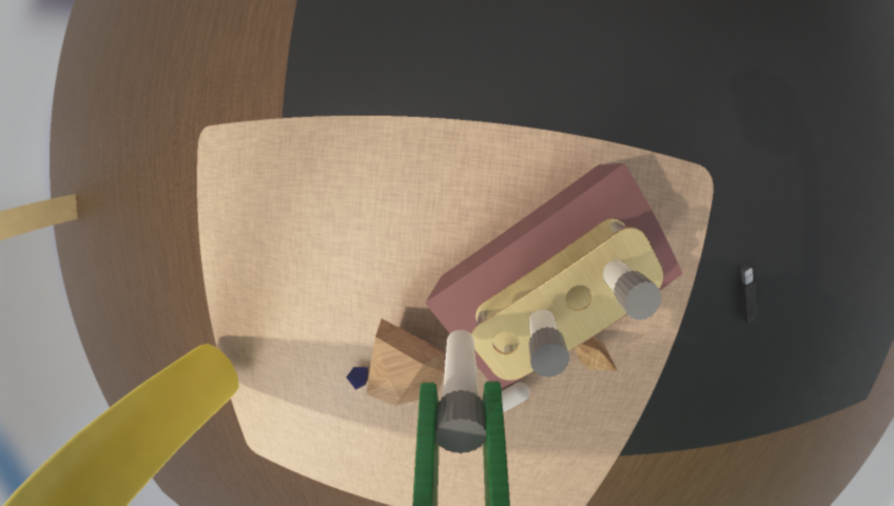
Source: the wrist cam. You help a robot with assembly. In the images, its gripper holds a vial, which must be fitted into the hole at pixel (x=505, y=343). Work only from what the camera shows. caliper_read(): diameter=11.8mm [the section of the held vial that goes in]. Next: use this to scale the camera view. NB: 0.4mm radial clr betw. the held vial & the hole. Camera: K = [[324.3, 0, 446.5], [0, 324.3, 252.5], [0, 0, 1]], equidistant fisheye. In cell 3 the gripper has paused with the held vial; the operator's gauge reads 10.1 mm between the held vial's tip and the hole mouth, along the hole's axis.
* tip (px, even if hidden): (460, 340)
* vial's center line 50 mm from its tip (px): (460, 416)
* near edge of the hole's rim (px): (507, 331)
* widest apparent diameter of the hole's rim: 26 px
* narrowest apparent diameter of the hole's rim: 23 px
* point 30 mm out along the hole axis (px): (504, 381)
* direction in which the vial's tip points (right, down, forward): [0.04, -0.23, 0.97]
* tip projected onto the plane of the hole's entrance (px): (463, 330)
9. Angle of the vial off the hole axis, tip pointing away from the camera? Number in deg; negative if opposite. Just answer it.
2
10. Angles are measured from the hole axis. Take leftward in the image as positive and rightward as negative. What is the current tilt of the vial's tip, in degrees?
8°
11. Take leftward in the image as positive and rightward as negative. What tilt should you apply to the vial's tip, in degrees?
-8°
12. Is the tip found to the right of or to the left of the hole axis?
left
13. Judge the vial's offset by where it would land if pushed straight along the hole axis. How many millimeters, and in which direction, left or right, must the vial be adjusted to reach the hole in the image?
20.5 mm, right
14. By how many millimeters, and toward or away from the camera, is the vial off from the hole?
4.2 mm toward the camera.
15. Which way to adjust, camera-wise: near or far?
Far.
